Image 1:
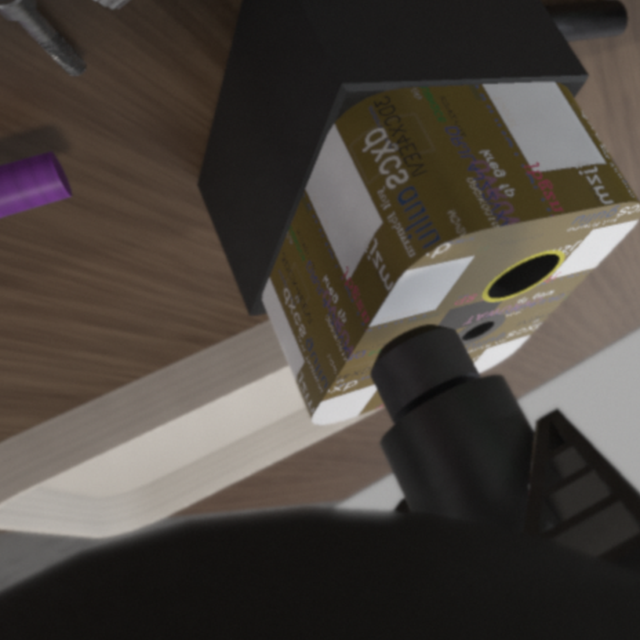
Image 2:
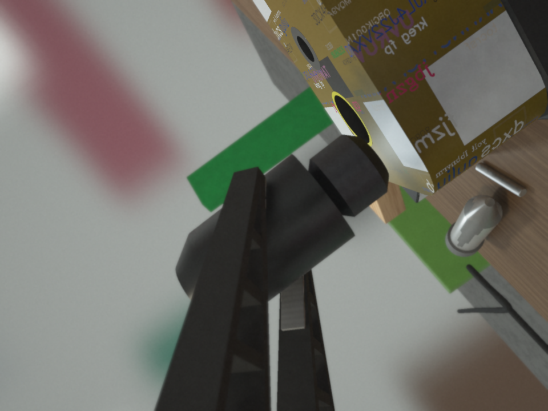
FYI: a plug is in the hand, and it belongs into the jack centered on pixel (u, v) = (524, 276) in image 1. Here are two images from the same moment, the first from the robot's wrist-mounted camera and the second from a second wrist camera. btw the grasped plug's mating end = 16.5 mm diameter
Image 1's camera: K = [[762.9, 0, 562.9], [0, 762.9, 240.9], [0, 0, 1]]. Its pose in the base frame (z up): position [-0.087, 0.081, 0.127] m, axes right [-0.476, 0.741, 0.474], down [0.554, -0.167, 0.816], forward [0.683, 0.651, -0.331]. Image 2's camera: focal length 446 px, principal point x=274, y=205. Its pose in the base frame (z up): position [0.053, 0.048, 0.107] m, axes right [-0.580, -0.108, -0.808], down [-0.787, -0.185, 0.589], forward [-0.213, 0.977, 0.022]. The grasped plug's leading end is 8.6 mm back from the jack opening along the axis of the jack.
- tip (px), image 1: x=408, y=342
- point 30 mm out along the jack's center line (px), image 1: x=593, y=401
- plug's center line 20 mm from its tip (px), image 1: x=460, y=443
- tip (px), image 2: x=372, y=156
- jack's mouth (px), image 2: x=351, y=119
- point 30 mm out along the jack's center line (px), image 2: x=270, y=179
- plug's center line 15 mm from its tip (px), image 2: x=319, y=197
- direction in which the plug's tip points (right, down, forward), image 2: [0.79, -0.61, -0.04]
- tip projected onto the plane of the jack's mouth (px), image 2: x=403, y=134
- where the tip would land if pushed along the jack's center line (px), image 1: x=388, y=301
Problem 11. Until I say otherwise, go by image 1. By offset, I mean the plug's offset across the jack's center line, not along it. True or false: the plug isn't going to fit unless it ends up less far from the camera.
False
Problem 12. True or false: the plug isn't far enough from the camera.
True
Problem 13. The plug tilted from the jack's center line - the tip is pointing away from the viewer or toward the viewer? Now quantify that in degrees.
1 degree away
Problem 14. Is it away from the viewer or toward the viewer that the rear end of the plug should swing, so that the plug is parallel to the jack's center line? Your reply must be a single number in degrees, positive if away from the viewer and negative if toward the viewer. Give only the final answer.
1
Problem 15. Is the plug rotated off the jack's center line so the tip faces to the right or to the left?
left
